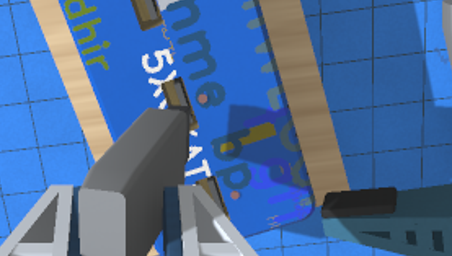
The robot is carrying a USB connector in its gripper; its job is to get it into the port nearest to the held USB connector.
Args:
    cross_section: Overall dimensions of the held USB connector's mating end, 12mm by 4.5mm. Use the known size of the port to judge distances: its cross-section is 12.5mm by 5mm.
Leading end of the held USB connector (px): (179, 132)
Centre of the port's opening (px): (179, 106)
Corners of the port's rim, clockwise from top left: (159, 83), (181, 76), (199, 128), (178, 135)
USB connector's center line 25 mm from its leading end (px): (147, 176)
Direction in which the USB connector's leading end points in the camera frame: [0.30, -0.41, 0.86]
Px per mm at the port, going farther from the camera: 4.4
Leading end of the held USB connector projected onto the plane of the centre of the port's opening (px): (178, 118)
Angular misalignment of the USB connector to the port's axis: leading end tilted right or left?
Right
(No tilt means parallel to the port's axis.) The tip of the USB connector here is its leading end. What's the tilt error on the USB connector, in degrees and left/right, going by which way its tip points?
15.0° right
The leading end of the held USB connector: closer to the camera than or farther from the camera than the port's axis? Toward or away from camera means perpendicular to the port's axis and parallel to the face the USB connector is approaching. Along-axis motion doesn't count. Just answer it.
Farther
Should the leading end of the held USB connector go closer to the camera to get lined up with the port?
Yes
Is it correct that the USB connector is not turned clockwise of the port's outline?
No
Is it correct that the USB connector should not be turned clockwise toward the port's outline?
Yes
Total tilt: 15.0°
